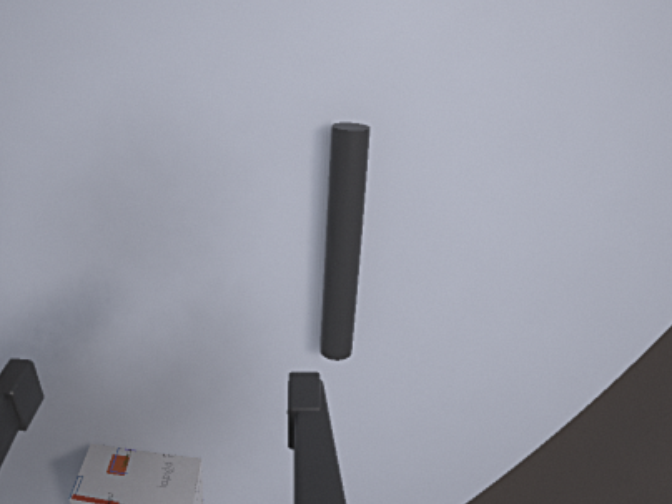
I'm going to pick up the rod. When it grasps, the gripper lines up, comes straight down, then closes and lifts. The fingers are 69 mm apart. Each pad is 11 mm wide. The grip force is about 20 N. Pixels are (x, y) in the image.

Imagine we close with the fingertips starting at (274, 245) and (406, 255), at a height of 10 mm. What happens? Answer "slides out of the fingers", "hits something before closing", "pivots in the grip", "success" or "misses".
success
